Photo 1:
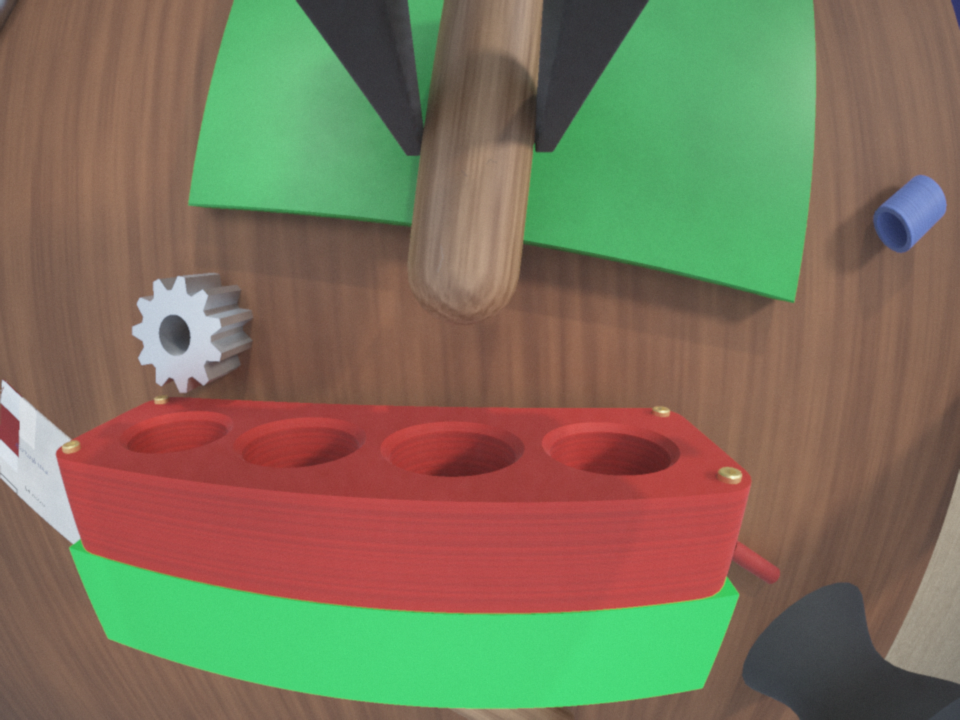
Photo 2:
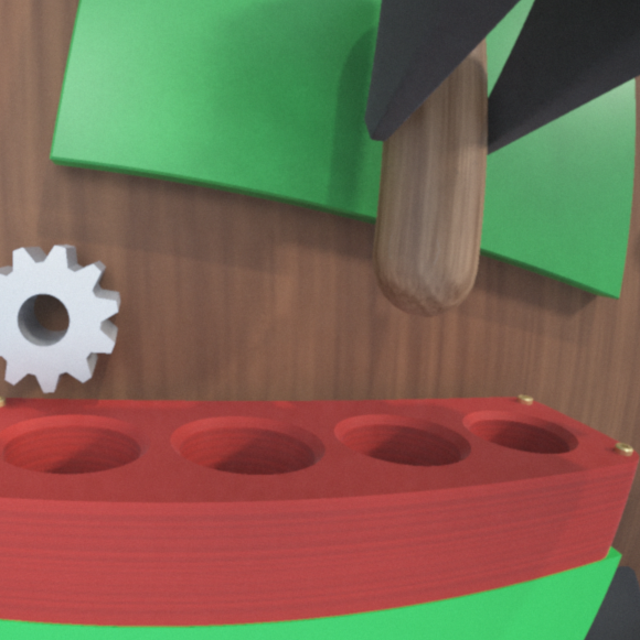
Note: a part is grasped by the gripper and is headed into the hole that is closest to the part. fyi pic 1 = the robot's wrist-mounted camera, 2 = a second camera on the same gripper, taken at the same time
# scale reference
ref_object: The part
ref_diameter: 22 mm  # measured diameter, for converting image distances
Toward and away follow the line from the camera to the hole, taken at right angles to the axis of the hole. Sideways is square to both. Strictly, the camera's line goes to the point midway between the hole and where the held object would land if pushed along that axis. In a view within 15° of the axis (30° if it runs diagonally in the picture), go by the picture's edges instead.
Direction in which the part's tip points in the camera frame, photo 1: [-0.11, 0.98, 0.18]
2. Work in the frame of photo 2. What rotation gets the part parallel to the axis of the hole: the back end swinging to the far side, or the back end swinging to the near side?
Near side
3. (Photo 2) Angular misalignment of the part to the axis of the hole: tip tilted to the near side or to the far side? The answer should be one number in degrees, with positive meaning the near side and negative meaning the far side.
4
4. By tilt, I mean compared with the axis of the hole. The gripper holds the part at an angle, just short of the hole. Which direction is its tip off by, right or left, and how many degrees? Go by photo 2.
Left, 4 degrees
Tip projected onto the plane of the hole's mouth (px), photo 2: [402, 433]
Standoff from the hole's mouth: 25 mm
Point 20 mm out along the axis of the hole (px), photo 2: [416, 341]
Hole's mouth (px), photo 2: [403, 437]
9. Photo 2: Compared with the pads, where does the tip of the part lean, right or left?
Left
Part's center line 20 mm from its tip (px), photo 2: [429, 216]
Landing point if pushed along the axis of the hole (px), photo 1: [457, 441]
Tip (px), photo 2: [417, 315]
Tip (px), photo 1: [457, 323]
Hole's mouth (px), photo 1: [452, 445]
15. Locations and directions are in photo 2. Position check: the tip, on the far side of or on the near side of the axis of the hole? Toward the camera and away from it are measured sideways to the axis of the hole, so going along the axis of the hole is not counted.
Far side
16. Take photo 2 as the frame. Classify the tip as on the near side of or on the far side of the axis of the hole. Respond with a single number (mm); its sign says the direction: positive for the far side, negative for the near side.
2
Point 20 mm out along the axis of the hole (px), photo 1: [452, 350]
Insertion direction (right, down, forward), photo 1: [-0.01, 0.98, 0.21]
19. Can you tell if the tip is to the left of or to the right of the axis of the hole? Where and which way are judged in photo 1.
Right
